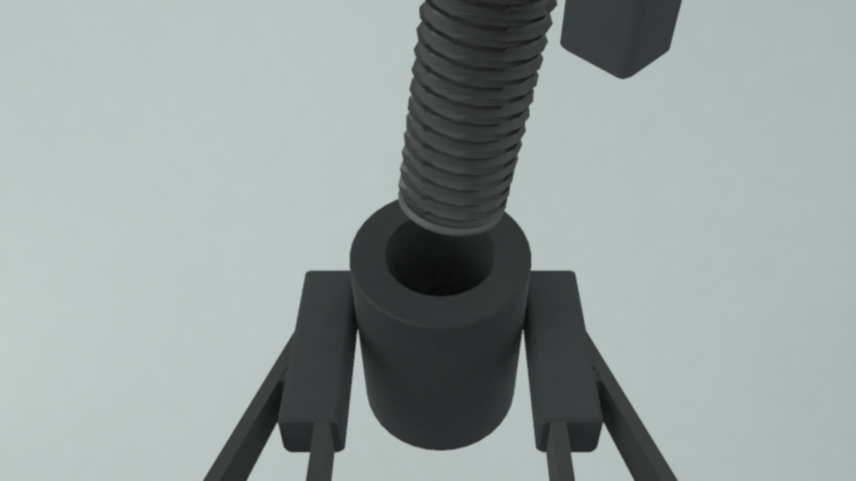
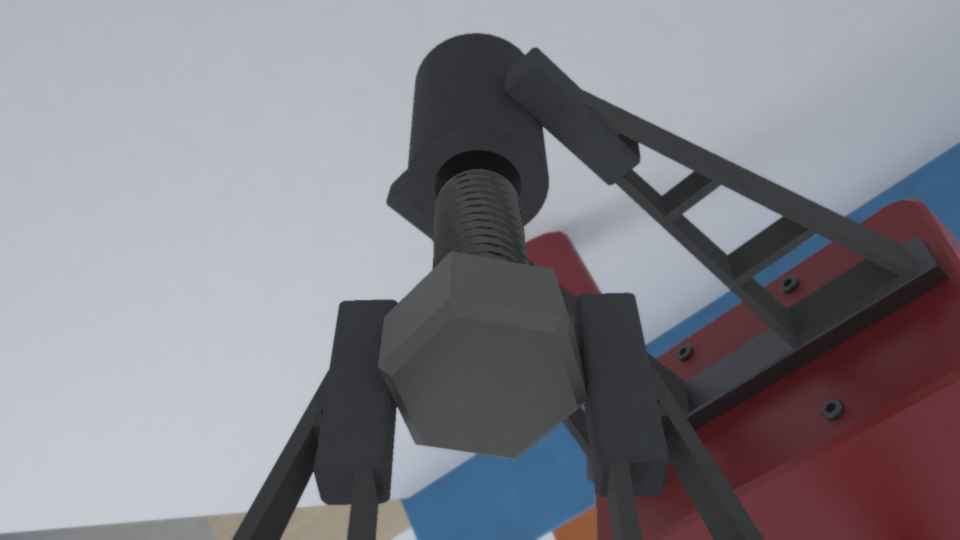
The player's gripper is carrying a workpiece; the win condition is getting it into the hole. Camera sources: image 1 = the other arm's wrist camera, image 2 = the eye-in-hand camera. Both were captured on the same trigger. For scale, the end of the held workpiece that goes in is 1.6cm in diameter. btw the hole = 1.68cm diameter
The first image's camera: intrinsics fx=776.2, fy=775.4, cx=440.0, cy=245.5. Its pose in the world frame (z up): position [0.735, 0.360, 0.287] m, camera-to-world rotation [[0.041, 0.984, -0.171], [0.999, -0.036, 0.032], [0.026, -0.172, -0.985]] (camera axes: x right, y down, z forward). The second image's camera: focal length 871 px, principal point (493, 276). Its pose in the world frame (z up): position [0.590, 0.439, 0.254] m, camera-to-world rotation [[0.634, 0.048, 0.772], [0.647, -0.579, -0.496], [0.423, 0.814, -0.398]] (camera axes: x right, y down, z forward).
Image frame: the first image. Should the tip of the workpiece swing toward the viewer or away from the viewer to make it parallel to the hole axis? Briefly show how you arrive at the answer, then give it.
If it were straight, the workpiece would be seen about 45° from end-on
It's seen about 52° from end-on
Its tail end leans 52 - 45 = 7° away from the viewer, so its tip points toward the viewer
Answer: away
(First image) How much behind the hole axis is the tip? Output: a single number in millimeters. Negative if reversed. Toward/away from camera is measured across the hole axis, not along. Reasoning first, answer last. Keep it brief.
The first image: tip at (451, 202), hole at (440, 252)
The second image: tip at (478, 206), hole at (477, 186)
Let g be the gap along the axis, d the offset away from the first image's camera, and s the offset to the right in the first image
s ≈ 1.5 mm
In the first image it looks 7.2 mm out along the axis: 0.66 g + 0.75 d - 0.01 s = 7.2
In the second image it looks 3.6 mm out along the axis: 0.59 g - 0.56 d - 0.58 s = 3.6
Solving: g = 9.1 mm, d = 1.6 mm
Answer: 1.6
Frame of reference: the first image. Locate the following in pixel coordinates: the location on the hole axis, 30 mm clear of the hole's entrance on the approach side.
(440, 90)
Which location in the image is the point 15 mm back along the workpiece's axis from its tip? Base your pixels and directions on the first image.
(467, 113)
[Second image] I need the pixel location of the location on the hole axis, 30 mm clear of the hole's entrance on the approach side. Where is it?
(479, 292)
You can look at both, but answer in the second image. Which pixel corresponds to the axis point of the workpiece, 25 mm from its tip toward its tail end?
(481, 279)
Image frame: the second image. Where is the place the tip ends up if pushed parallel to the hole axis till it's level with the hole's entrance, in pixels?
(477, 177)
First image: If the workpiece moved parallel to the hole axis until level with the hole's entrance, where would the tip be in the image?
(450, 245)
